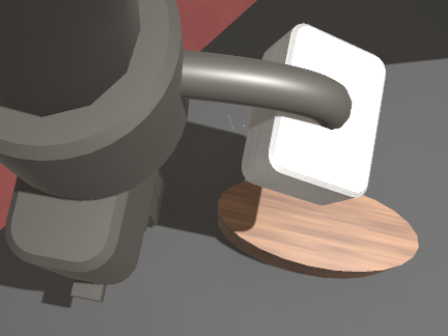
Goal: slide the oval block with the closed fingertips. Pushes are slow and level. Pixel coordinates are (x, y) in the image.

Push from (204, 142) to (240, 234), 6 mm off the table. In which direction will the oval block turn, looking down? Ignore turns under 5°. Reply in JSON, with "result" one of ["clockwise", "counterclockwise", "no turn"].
{"result": "counterclockwise"}

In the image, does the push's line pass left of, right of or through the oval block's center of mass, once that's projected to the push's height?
Left of it

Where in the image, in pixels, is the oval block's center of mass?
(311, 230)

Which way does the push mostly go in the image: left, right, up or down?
down
